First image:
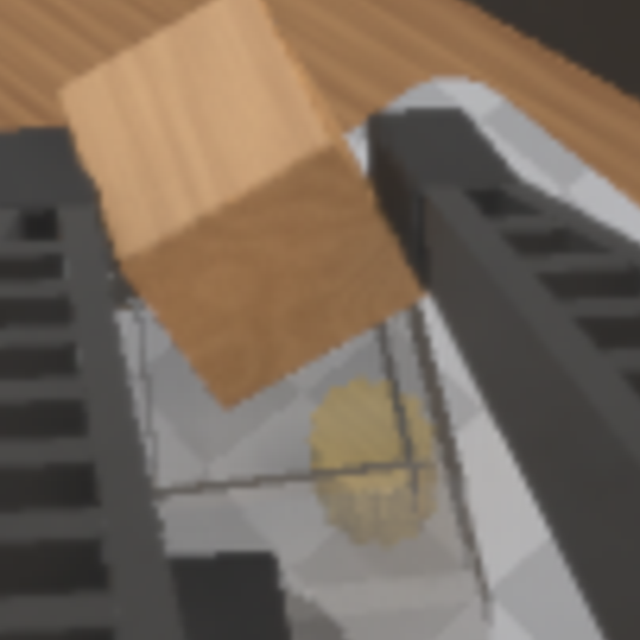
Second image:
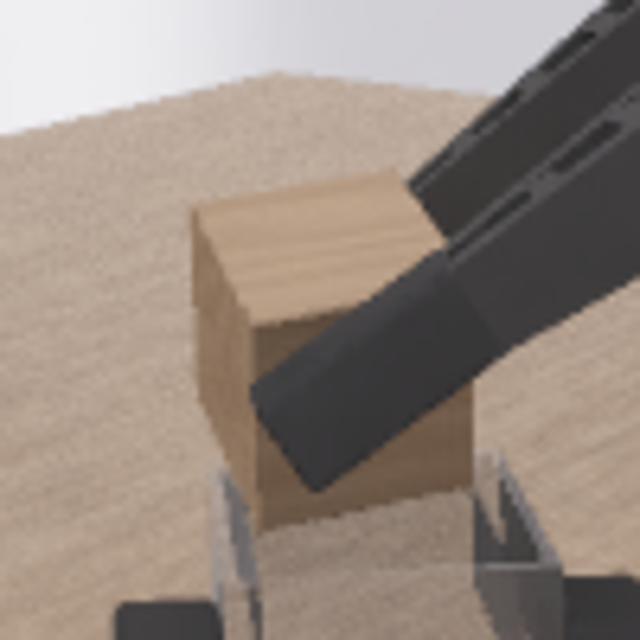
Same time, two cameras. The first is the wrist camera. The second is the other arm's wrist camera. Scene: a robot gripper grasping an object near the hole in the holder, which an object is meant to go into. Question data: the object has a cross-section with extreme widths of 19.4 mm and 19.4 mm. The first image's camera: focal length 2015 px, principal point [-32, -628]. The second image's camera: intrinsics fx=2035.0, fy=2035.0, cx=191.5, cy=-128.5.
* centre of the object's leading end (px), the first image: [286, 263]
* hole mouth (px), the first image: [263, 339]
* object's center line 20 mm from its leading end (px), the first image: [192, 123]
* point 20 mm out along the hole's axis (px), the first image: [245, 187]
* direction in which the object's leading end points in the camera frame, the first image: [0.45, 0.77, 0.44]
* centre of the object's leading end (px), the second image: [330, 442]
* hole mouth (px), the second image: [371, 511]
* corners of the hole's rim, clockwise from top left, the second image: [242, 474], [470, 461], [516, 553], [259, 567]
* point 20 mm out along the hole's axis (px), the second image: [364, 289]
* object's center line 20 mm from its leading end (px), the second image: [327, 252]
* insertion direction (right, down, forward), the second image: [0.04, 1.00, 0.07]
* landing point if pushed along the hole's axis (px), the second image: [332, 501]
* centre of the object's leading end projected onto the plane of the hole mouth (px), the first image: [290, 302]
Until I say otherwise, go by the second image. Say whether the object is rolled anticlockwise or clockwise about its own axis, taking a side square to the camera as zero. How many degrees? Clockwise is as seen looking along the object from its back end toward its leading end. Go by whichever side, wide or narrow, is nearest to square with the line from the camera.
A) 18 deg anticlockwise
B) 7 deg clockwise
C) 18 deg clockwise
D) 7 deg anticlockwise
A
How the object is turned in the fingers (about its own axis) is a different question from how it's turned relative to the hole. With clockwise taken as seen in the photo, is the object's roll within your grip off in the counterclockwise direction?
Yes
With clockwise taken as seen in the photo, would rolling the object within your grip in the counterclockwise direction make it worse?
Yes
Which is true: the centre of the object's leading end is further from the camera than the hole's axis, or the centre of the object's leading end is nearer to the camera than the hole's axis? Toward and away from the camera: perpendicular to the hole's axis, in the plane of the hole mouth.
further
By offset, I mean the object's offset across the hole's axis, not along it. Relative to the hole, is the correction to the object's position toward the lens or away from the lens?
Toward the lens
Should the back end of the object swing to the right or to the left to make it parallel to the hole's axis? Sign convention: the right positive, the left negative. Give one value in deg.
-1
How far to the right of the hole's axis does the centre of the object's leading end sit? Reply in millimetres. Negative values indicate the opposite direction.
-3
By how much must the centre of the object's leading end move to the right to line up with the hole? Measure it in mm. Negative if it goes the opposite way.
3
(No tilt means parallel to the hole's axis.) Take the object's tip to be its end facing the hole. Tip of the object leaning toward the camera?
No
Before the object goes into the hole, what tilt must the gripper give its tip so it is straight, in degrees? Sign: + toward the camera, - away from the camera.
+19°
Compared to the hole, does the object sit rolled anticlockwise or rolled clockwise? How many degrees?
anticlockwise, 12 deg
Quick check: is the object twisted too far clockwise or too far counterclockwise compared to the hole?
counterclockwise
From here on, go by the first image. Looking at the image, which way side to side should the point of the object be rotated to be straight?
Left
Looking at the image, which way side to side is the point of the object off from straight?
Right
